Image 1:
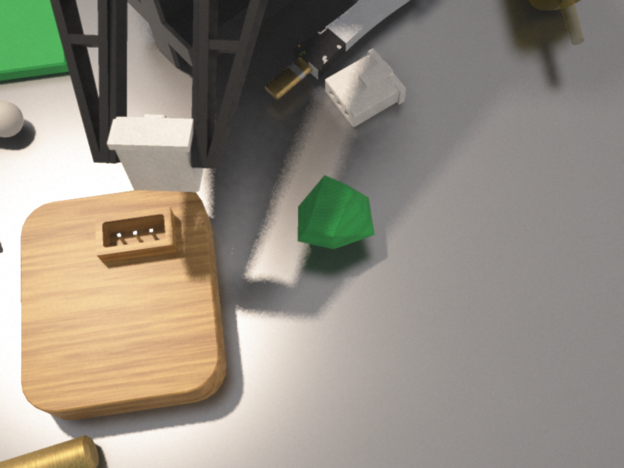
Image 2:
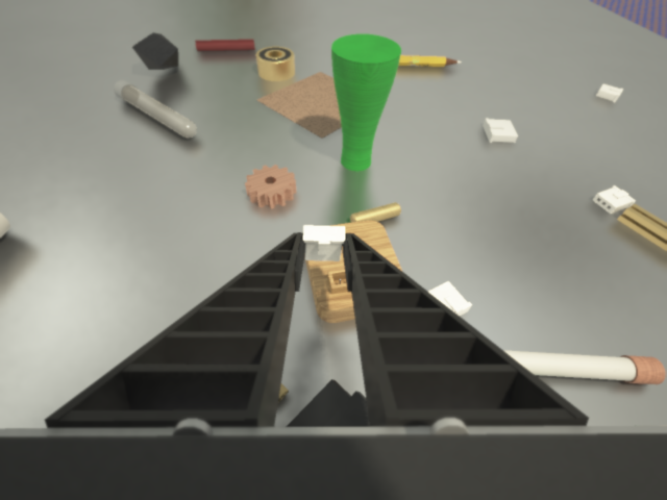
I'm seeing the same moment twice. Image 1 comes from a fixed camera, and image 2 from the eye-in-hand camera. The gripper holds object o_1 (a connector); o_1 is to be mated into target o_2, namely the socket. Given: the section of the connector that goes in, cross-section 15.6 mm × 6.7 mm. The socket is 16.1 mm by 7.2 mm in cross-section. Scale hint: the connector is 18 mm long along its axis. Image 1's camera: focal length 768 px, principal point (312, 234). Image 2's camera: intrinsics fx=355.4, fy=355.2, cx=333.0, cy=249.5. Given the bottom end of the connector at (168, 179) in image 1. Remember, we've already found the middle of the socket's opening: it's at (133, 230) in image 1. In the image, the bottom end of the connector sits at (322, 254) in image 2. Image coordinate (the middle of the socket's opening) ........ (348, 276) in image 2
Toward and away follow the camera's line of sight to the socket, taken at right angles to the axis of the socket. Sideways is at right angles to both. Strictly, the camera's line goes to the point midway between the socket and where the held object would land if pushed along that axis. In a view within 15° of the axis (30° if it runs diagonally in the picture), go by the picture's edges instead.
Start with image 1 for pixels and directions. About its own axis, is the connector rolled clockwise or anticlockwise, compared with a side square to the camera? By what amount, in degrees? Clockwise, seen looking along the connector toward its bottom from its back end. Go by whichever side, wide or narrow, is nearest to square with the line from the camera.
clockwise, 26°
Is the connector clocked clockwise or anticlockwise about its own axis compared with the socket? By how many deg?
clockwise, 12°
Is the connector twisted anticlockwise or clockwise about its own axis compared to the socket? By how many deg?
clockwise, 12°
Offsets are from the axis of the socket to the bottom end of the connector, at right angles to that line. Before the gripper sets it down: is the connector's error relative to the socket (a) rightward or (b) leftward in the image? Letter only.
a
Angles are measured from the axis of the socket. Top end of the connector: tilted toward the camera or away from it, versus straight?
Away
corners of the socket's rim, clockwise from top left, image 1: (101, 222), (163, 213), (165, 239), (103, 248)
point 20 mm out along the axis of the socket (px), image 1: (112, 198)
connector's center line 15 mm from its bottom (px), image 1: (153, 140)
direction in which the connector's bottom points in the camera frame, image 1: [0.05, 0.50, 0.86]
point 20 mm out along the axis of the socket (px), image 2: (350, 252)
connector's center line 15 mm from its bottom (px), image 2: (324, 237)
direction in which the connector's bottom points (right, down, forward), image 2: [-0.06, 0.51, 0.86]
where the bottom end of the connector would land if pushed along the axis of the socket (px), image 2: (322, 283)
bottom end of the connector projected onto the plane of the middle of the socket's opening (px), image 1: (186, 218)
